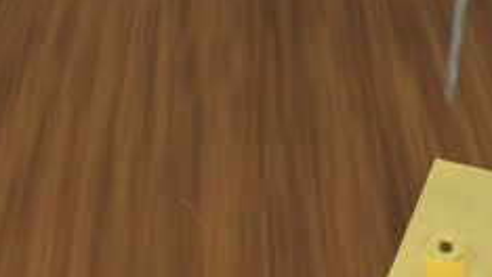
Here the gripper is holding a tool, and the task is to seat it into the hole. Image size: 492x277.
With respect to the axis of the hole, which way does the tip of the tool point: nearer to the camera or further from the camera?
nearer
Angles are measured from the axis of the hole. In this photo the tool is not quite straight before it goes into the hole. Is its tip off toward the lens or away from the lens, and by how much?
Toward the lens, 20°
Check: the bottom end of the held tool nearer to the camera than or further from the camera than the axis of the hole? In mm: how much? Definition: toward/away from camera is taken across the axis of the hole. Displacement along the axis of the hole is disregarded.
further, 9.3 mm
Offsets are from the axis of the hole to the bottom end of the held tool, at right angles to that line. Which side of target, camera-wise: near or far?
Far.
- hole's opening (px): [446, 245]
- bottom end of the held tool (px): [448, 111]
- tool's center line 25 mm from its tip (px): [460, 12]
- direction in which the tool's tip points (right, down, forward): [-0.08, 0.85, 0.53]
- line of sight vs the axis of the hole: 40°
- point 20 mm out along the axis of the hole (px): [450, 194]
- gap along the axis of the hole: 39.4 mm
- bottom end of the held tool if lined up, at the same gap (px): [454, 138]
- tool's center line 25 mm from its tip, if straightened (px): [453, 28]
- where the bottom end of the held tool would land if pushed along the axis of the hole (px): [441, 219]
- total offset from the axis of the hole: 9.5 mm
